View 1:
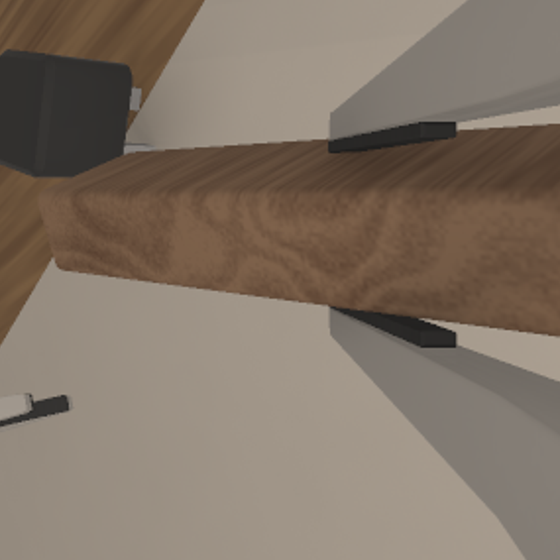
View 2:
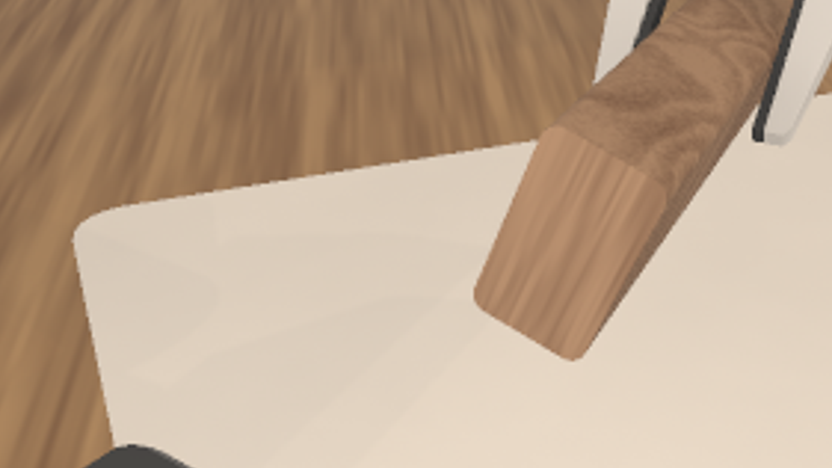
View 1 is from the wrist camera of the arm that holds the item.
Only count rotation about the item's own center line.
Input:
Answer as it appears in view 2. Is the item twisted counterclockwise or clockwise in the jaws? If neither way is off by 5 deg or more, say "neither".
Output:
Clockwise
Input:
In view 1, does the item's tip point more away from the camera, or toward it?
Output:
Away
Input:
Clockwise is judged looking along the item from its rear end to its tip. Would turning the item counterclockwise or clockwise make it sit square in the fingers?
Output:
Clockwise
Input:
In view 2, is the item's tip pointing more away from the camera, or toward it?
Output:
Toward
